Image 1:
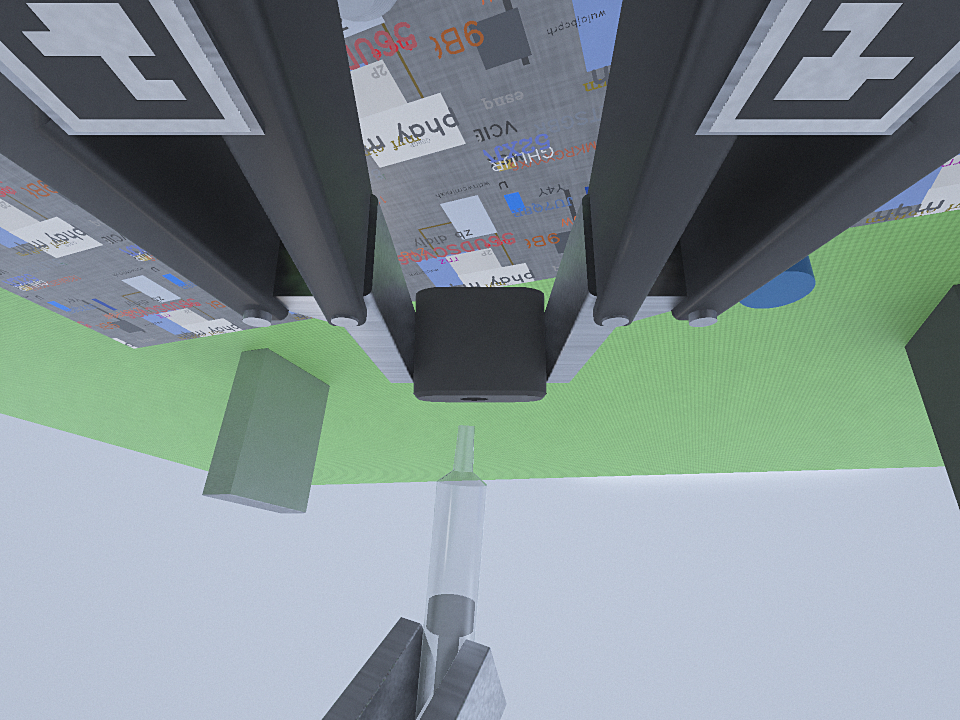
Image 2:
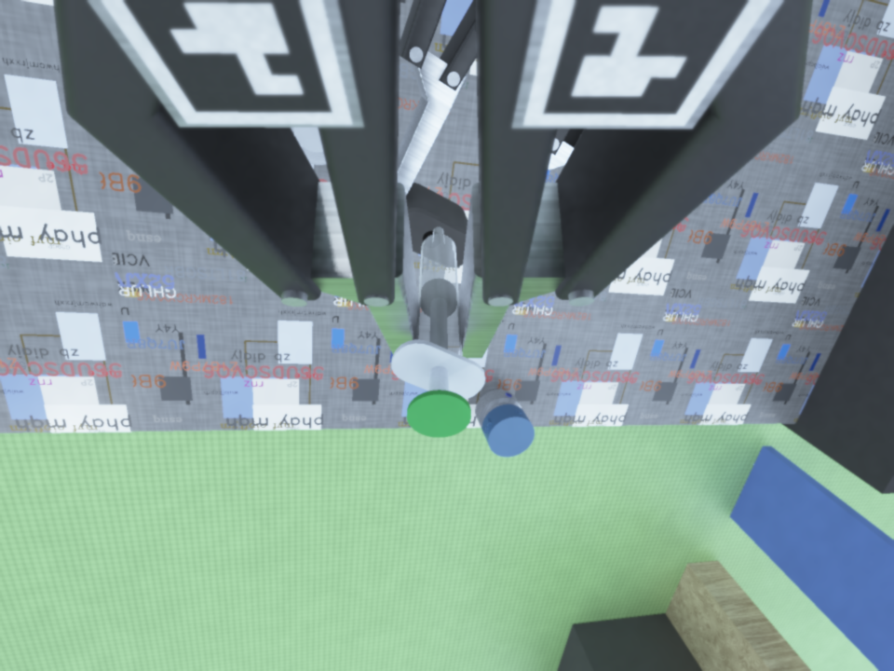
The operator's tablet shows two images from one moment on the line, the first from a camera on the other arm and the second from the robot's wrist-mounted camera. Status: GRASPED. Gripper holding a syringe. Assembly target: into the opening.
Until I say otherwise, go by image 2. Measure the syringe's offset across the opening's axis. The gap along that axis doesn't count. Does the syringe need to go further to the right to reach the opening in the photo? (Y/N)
N

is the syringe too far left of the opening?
no

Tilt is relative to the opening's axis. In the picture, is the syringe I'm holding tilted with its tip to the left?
No

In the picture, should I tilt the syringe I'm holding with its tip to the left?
Yes

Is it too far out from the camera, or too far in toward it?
Too far in toward the camera, 7 mm.

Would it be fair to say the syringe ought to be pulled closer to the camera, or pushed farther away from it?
pushed
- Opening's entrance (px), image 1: (474, 399)
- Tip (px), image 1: (466, 425)
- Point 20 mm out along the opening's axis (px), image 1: (473, 473)
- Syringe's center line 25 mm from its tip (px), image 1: (458, 525)
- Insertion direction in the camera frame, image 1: [0.00, -0.98, 0.19]
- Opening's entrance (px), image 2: (431, 239)
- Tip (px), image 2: (438, 231)
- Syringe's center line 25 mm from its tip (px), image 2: (438, 264)
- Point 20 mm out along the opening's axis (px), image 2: (436, 263)
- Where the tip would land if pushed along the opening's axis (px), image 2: (436, 223)
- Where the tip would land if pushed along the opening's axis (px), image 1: (466, 396)

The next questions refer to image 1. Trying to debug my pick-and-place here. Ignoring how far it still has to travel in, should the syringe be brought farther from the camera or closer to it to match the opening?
Farther

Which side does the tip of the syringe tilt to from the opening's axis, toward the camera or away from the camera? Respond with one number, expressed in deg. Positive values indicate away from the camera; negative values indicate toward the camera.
-4

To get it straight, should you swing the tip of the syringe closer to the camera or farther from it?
farther
